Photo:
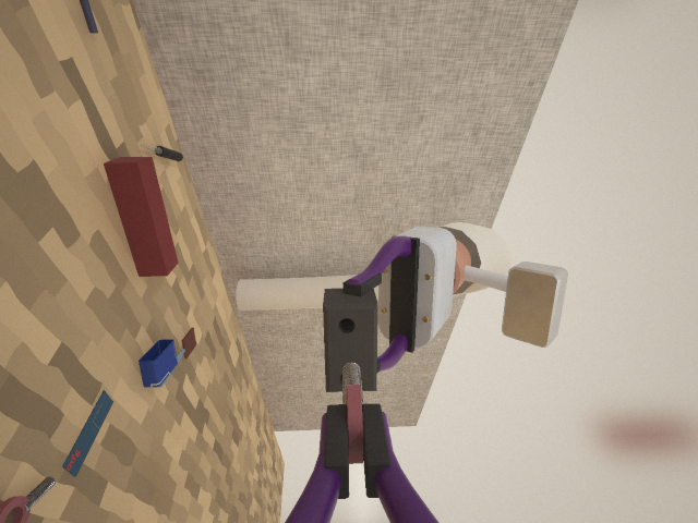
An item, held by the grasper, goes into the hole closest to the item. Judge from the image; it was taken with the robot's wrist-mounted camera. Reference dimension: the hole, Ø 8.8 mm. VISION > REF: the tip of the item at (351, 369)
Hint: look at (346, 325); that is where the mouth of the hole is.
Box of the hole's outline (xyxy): [338, 318, 354, 333]
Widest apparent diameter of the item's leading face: 17 px
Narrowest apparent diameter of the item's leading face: 15 px
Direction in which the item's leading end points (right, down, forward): [-0.02, -0.28, 0.96]
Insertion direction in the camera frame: [-0.02, -0.28, 0.96]
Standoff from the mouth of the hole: 3.4 cm
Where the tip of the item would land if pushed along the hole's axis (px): (349, 334)
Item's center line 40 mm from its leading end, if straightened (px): (355, 437)

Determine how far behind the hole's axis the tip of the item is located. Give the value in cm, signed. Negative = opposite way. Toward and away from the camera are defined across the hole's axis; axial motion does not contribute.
0.5
